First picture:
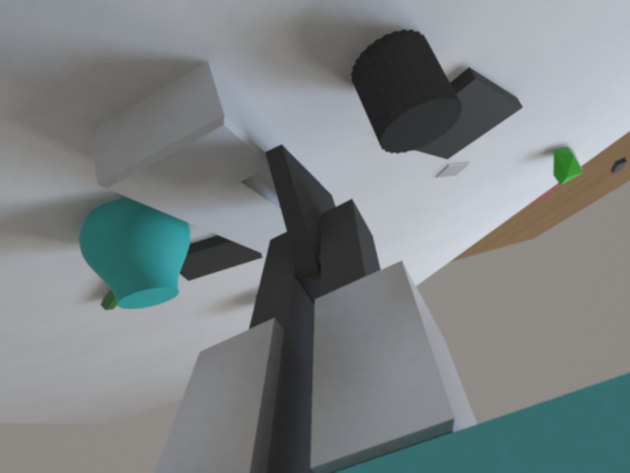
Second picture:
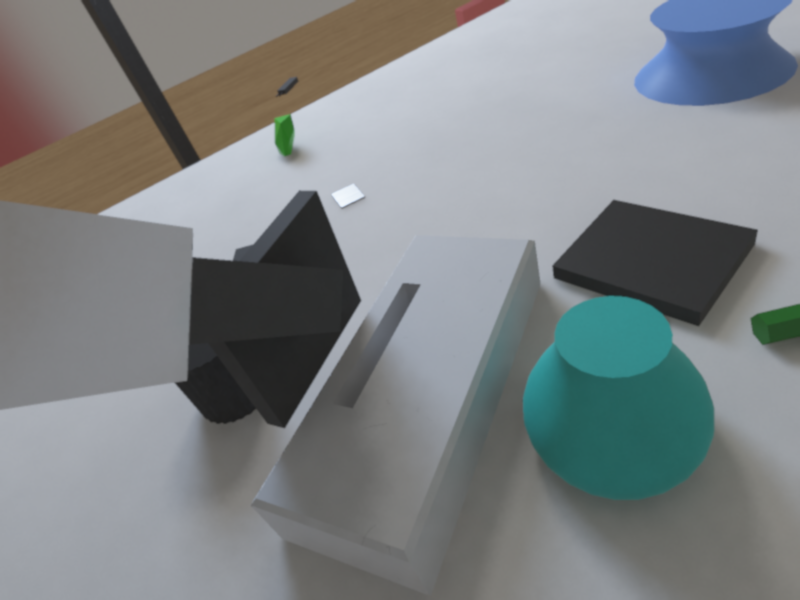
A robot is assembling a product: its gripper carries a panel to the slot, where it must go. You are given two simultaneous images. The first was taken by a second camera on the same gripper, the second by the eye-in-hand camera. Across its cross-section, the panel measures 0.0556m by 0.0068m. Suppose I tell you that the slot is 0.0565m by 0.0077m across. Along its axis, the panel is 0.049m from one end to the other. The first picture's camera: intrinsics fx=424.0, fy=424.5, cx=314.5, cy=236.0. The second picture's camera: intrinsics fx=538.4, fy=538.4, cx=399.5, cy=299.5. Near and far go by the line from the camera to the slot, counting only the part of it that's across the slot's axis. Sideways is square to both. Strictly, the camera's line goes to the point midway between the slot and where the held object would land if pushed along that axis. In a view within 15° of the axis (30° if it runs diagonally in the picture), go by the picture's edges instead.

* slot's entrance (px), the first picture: (278, 199)
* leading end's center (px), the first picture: (303, 176)
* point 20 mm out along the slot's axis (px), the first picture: (291, 239)
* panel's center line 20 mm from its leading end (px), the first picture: (316, 219)
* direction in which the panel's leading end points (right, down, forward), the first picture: [-0.27, -0.90, 0.33]
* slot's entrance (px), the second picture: (380, 339)
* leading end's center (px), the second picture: (318, 357)
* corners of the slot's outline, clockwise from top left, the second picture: (402, 282), (421, 284), (352, 408), (332, 403)
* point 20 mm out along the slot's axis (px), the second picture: (362, 296)
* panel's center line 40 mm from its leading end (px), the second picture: (271, 270)
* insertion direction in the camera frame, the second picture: [0.27, 0.72, 0.64]
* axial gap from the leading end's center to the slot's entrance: 2 mm
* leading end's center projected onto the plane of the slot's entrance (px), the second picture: (320, 360)
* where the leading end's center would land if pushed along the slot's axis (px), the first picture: (301, 172)
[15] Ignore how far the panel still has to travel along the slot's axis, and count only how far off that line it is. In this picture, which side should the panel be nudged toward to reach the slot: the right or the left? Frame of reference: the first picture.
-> It should be nudged toward the left.
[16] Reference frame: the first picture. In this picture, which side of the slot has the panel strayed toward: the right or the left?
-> It has strayed toward the right.
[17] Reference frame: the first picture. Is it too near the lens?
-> Yes
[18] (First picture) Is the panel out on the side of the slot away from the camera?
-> No
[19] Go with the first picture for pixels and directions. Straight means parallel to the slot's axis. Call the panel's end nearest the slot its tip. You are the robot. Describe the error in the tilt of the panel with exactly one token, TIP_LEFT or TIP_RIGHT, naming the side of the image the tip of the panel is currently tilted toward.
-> TIP_RIGHT
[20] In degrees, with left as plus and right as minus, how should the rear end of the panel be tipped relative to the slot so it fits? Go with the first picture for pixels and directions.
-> -2.5°
